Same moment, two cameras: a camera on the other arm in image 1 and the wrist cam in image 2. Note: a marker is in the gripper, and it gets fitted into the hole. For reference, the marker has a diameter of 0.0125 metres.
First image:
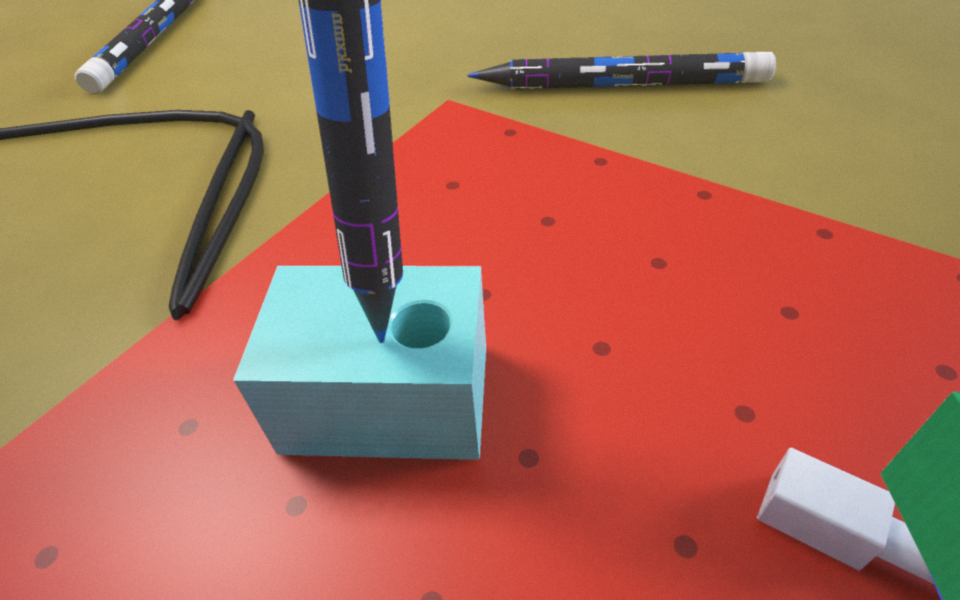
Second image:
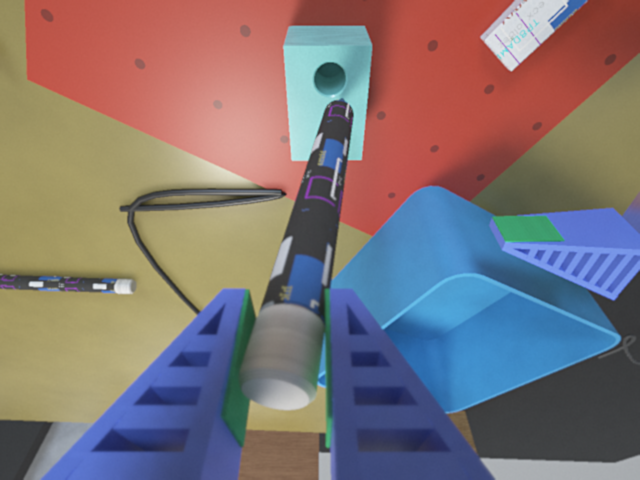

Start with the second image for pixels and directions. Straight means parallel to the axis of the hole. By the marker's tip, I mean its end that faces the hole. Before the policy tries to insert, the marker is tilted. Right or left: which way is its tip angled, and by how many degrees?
Right, 7 degrees
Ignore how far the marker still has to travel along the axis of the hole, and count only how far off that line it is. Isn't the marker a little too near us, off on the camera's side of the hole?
No
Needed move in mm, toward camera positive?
9 mm
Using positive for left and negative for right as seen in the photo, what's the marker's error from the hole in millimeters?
-5 mm
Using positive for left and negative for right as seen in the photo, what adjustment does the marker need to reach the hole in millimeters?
+5 mm
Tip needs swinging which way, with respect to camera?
Toward the camera.
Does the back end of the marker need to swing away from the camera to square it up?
Yes
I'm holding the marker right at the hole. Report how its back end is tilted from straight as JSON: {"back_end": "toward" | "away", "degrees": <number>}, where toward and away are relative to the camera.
{"back_end": "toward", "degrees": 4}
